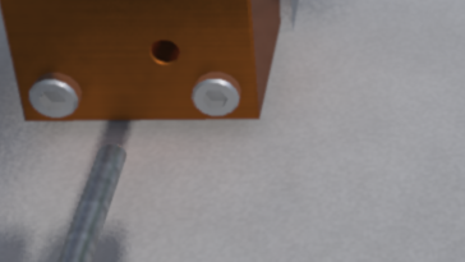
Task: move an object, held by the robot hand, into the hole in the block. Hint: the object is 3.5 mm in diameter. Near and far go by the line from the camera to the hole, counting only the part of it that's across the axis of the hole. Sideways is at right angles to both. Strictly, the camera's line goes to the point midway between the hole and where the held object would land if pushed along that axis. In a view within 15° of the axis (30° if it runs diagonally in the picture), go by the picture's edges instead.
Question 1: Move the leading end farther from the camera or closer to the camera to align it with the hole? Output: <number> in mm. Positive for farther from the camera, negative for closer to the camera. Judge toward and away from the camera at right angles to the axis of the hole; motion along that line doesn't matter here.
-5.6
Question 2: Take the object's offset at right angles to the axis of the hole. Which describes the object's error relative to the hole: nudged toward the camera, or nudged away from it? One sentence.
It's nudged away from the camera.
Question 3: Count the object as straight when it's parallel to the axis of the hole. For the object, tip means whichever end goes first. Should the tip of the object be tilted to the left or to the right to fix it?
The tip should be tilted to the right.
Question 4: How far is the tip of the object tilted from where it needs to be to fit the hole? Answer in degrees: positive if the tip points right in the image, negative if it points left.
-3.2°
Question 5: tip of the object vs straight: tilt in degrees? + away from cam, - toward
-5.8°
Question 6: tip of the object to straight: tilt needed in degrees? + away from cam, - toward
+5.8°
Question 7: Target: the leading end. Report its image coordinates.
(113, 151)
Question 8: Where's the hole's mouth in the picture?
(164, 52)
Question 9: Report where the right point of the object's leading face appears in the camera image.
(126, 155)
